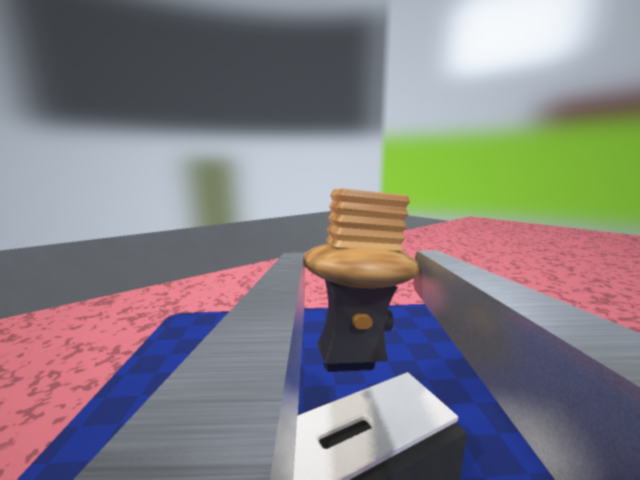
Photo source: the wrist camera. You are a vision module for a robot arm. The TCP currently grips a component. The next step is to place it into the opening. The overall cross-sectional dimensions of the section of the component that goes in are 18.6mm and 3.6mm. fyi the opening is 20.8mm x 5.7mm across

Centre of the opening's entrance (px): x=346, y=429
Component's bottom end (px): x=349, y=368
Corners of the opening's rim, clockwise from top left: x=316, y=435, x=365, y=413, x=374, y=425, x=323, y=448
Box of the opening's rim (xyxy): [316, 413, 374, 448]
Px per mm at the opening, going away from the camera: 2.5
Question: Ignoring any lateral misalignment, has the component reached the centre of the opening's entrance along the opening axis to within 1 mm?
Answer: No
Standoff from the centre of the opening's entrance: 21.5 mm
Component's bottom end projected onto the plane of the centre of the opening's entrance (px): x=348, y=417
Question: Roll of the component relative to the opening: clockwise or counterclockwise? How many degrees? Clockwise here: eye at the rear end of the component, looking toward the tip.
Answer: 14° clockwise
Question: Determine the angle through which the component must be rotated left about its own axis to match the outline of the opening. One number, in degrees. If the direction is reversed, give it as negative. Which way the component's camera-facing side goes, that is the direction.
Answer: -14
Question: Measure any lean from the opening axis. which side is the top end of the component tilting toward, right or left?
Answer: right
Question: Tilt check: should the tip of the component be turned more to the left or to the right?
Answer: right
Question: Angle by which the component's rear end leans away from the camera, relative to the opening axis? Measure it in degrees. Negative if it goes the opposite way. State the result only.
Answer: 7
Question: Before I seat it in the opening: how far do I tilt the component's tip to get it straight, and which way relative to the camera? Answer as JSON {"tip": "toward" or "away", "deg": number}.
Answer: {"tip": "away", "deg": 7}
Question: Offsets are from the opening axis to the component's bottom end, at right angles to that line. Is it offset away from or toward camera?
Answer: Away
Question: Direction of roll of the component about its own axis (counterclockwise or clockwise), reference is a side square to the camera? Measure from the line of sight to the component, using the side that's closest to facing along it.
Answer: Counterclockwise
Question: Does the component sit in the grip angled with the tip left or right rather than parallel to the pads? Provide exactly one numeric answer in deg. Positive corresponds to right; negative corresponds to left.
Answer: -6
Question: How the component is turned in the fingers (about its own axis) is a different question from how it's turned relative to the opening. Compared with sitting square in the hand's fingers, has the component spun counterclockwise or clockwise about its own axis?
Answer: Counterclockwise
